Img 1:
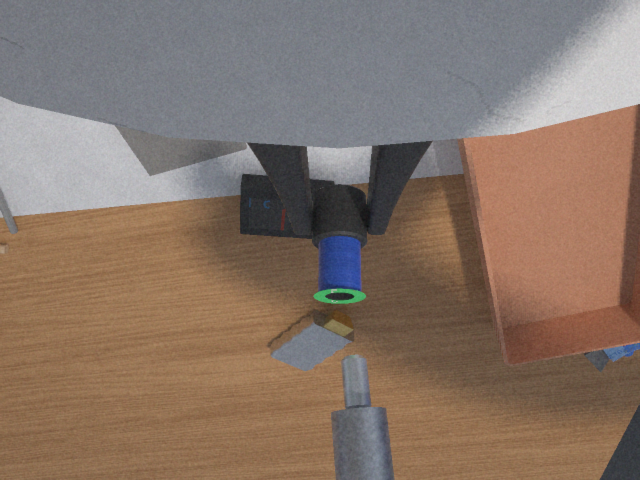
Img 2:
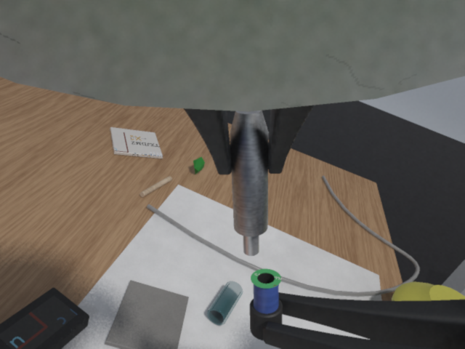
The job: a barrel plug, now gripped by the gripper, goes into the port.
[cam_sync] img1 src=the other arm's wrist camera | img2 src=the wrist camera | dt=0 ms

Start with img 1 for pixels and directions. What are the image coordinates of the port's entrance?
[339, 296]

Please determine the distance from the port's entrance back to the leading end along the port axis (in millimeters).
11.9

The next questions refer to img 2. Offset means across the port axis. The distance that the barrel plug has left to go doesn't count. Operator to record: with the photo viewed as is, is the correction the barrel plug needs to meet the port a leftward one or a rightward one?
Rightward

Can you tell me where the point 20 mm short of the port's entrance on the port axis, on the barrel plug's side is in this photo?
[265, 230]

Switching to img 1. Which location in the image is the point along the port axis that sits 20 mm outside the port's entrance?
[340, 393]

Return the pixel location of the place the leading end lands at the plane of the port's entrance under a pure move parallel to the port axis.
[352, 302]

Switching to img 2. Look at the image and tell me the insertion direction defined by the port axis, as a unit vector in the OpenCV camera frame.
[0.03, 0.92, 0.38]

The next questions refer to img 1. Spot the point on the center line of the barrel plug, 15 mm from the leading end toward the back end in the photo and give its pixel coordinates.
[360, 431]

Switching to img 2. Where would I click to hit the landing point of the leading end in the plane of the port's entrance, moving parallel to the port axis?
[251, 280]

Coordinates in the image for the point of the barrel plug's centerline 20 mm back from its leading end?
[250, 203]

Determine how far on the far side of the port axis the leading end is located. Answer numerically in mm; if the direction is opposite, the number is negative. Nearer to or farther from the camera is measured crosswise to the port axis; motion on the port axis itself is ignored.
-1.5

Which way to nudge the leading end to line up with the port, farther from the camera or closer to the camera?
farther

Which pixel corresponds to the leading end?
[251, 252]

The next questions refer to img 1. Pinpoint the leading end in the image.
[353, 356]

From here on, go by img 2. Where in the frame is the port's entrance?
[265, 278]

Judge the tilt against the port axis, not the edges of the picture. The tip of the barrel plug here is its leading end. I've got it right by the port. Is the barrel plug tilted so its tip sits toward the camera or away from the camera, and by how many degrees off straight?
Tip away from the camera, 5°

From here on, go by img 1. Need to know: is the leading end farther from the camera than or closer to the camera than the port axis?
farther

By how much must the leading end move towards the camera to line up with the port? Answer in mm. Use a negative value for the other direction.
4.5
